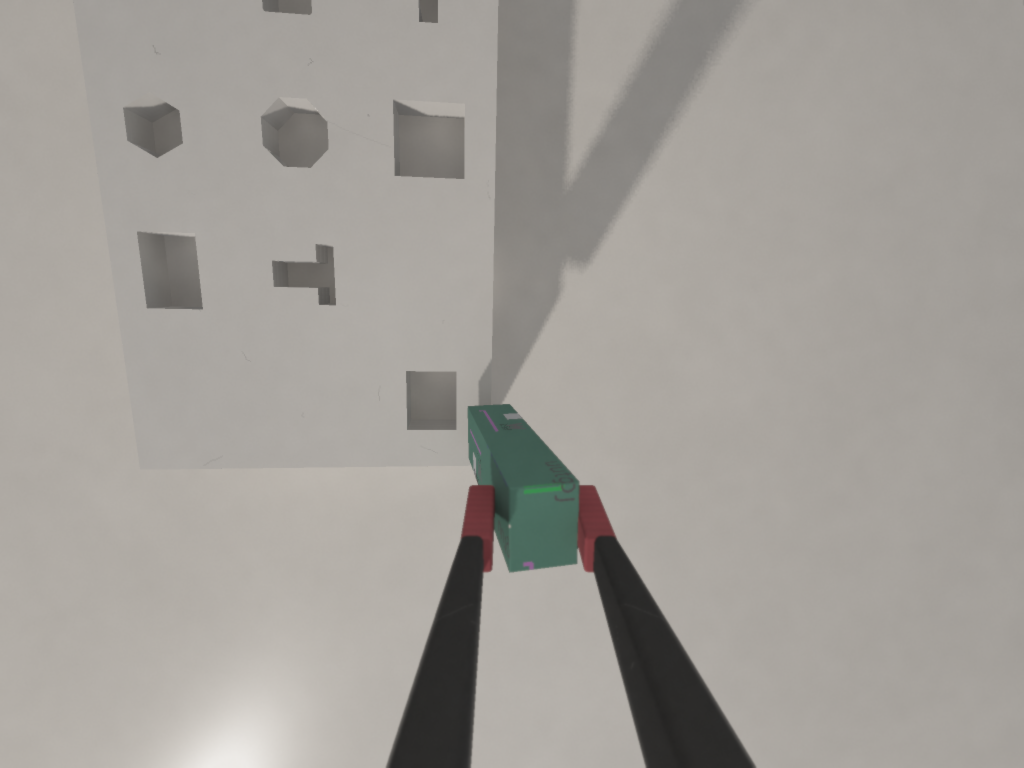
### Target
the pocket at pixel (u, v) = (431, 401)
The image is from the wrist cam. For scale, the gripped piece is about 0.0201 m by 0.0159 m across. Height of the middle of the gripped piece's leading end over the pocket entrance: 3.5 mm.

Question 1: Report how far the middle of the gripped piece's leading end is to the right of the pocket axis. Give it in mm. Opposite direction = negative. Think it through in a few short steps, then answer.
Leading end at x=488, y=430, pocket at x=431, y=401
Gap along the axis ≈ 3.5 mm
Pushed straight in, it lands at x=488, y=427
Its miss has a component of 57.3 px to the right
Scale that way ≈ 2.65 px/mm
Offset = 57.3 / 2.65 = 21.6 mm
Answer: +21.6
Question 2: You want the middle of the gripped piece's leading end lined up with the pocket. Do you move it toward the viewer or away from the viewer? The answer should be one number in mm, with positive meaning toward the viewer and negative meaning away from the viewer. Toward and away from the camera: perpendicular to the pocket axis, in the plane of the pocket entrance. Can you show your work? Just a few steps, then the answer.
Leading end at x=488, y=430, pocket at x=431, y=401
Gap along the axis ≈ 3.5 mm
Pushed straight in, it lands at x=488, y=427
Its miss has a component of 26.1 px away from the viewer
Scale that way ≈ 2.55 px/mm
Offset = 26.1 / 2.55 = 10.2 mm
Answer: +10.2
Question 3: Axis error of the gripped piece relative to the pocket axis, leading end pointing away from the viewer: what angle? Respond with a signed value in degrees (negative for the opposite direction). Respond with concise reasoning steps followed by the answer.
Leading end at x=488, y=430
50 mm back along its center line: x=519, y=484
If it were straight, that would be at x=499, y=488
The difference has a component of 3.5 px toward the viewer
At about 3.46 px/mm, that's 3.5 / 3.46 = 1.0 mm
Its rear end leans asin(1.0 / 50) = 1° that way, so its leading end points away from the viewer
Answer: +1
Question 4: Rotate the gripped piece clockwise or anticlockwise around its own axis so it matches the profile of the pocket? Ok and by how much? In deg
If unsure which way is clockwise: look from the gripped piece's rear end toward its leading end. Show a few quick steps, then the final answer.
Across its leading end, its midline runs from x=467, y=432 to x=509, y=429
Matched to the pocket, that would run from x=467, y=431 to x=509, y=429
So it's rolled about 2° anticlockwise
Answer: 2° clockwise
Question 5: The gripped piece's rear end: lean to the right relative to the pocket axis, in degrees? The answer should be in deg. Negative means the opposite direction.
+6
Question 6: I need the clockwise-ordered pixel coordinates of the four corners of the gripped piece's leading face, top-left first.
x=467, y=405, x=509, y=403, x=509, y=454, x=468, y=457
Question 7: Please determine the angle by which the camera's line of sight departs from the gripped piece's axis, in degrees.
19
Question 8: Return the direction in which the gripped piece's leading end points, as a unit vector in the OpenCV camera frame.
[-0.20, -0.18, 0.96]
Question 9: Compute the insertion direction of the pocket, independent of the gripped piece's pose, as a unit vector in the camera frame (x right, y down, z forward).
[-0.09, -0.20, 0.98]
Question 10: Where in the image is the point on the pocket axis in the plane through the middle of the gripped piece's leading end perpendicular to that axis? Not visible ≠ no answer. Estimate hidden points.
x=431, y=403
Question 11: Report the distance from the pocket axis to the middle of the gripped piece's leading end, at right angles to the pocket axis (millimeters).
23.9
